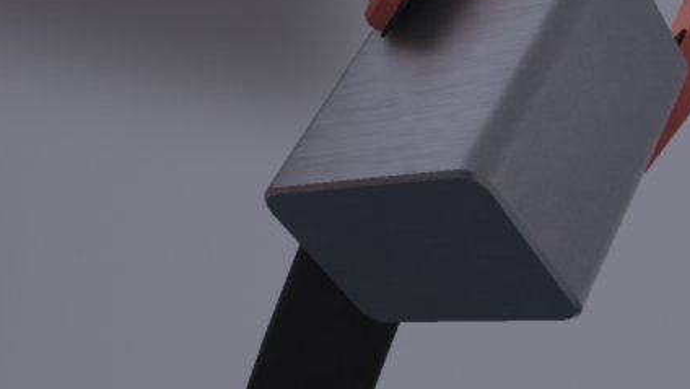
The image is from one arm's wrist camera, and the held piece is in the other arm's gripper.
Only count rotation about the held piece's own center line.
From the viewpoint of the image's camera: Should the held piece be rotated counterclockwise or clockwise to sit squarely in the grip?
Counterclockwise
